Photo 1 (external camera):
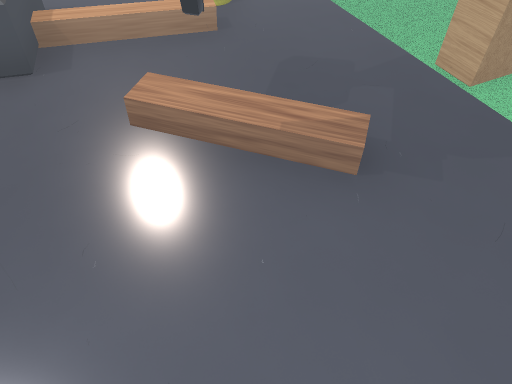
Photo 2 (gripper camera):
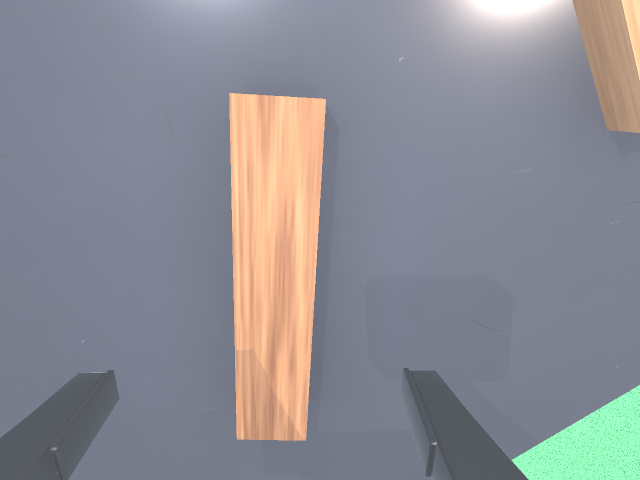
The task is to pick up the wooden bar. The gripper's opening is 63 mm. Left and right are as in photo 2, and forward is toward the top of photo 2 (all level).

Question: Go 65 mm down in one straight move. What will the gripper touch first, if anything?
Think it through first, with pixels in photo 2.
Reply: Path of the gripper's tip: [261, 382] to [280, 265]
Height above the table: 92 mm to 26 mm
Nothing is in the way.
Answer: Nothing
